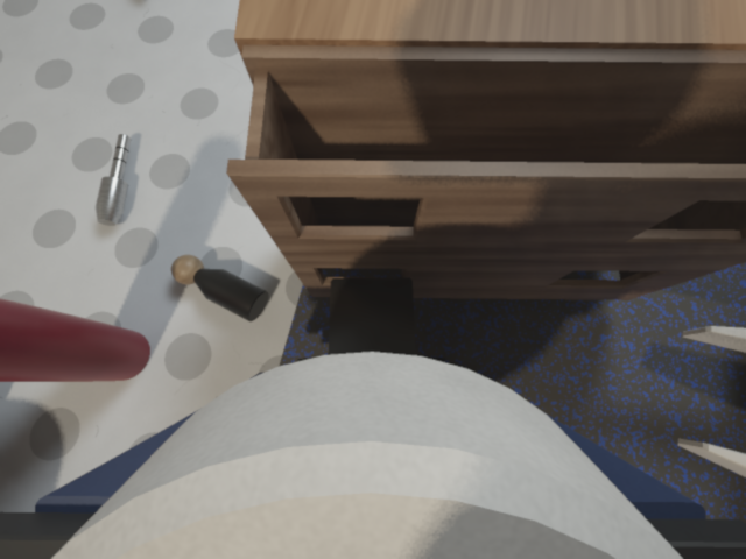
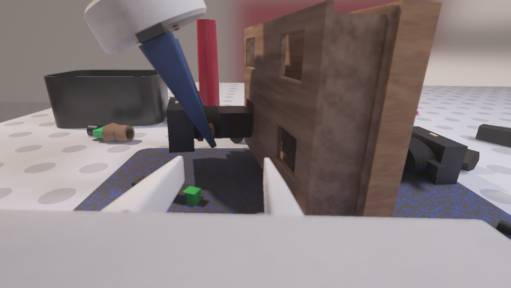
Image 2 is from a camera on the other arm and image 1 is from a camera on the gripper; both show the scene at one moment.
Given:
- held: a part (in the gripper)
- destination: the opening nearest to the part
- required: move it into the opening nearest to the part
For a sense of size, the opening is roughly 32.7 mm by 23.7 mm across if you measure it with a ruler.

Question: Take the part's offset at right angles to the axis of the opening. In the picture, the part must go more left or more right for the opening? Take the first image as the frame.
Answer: More left

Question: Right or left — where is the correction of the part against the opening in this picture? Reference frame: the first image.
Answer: Left

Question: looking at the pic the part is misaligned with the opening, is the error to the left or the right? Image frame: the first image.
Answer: to the right

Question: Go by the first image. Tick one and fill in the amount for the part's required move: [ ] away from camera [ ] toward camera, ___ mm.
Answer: Toward camera, 5 mm

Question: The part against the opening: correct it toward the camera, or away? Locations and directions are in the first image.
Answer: toward the camera

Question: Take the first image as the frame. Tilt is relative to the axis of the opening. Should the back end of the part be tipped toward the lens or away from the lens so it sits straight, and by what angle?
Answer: Away from the lens, 2°
